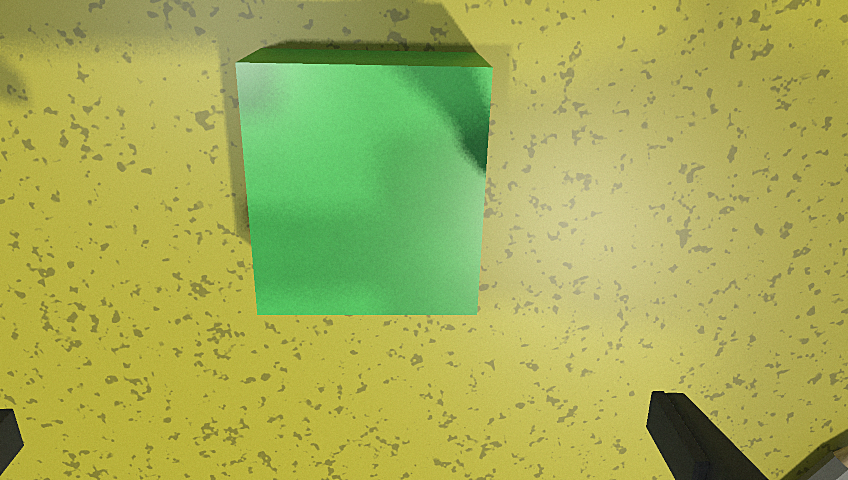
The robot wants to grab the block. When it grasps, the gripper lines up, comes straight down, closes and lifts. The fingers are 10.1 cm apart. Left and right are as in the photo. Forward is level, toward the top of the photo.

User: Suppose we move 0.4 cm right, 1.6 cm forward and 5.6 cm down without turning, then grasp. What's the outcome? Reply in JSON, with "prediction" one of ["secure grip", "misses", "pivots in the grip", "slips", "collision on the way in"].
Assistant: {"prediction": "misses"}

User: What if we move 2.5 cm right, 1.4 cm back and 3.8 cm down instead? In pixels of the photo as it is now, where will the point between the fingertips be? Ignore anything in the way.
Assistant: (466, 356)

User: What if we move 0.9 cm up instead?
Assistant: (335, 455)

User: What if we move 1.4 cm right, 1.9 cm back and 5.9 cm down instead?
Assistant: (414, 328)
